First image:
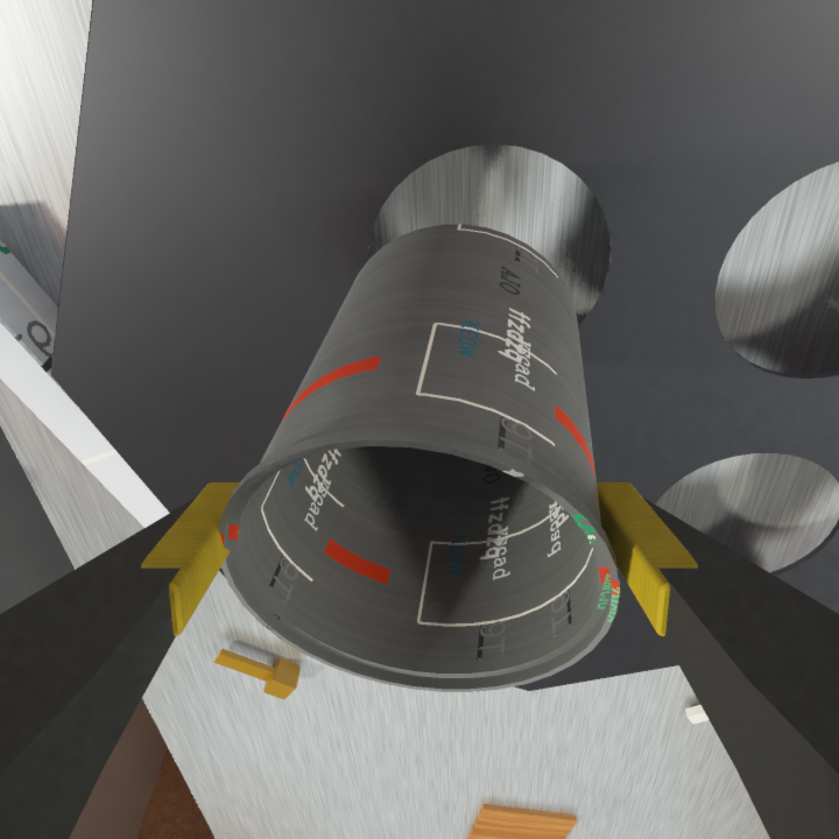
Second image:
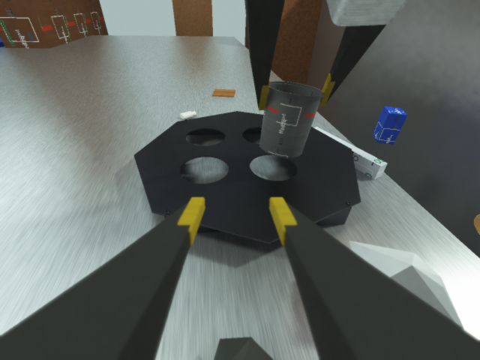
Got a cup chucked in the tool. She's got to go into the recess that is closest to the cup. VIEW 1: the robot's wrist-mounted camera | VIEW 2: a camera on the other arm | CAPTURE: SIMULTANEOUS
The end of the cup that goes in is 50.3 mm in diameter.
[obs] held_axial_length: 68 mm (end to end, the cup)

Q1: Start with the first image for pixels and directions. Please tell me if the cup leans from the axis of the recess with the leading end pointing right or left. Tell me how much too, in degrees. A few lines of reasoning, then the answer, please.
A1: Leading end at [459, 331]
50 mm back along its center line: [428, 500]
If it were straight, that would be at [458, 491]
The difference has a component of 30.2 px left
At about 6.08 px/mm, that's 30.2 / 6.08 = 5.0 mm
Its tail end leans asin(5.0 / 50) = 6° that way, so its leading end points right
So: Right, 6 degrees

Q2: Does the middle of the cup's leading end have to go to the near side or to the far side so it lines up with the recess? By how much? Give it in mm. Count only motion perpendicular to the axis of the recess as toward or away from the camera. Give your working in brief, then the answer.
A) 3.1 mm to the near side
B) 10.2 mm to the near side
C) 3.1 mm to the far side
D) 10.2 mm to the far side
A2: The first image: leading end at [459, 331], recess at [488, 268]
The second image: leading end at [280, 147], recess at [273, 166]
Let g be the gap along the axis, d the offset away from the first image's camera, and s the offset to the right in the first image
s ≈ -6.8 mm
In the first image it looks 13.1 mm out along the axis: 0.44 g + 0.9 d + 0.04 s = 13.1
In the second image it looks 22.9 mm out along the axis: 0.83 g + 0.52 d - 0.2 s = 22.9
Solving: g = 24.0 mm, d = 3.1 mm
So: A

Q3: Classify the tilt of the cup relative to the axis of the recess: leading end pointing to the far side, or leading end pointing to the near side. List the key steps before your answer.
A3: If it were straight, the cup would be seen about 31° from end-on
It's seen about 34° from end-on
Its tail end leans 34 - 31 = 3° to the far side, so its leading end points to the near side
So: Near side

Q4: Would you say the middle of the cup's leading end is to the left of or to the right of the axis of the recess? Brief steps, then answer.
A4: Leading end at [459, 331], recess at [488, 268]
Gap along the axis ≈ 24.0 mm
Pushed straight in, it lands at [460, 280]
Its miss has a component of 28.1 px left
Scale that way ≈ 4.13 px/mm
Offset = 28.1 / 4.13 = 6.8 mm
So: Left
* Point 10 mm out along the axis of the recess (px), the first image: [489, 287]
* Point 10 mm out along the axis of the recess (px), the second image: [274, 159]
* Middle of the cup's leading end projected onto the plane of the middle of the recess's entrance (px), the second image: [278, 164]
